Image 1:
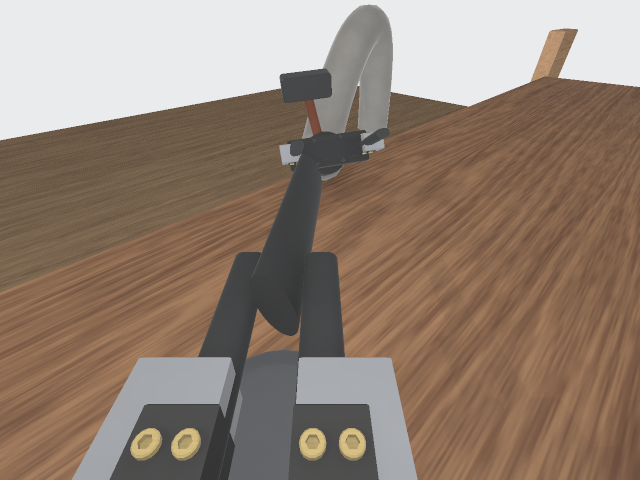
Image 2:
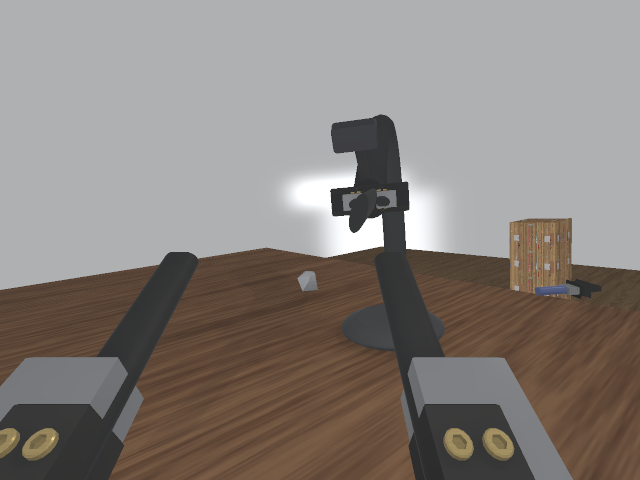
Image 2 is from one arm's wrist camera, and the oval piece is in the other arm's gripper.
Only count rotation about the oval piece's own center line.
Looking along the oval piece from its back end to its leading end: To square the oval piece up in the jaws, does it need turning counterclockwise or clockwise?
Clockwise

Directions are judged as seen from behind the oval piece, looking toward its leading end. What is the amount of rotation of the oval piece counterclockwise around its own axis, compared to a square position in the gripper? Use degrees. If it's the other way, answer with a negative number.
20

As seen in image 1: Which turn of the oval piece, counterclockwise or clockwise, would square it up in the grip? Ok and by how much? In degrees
20 degrees clockwise
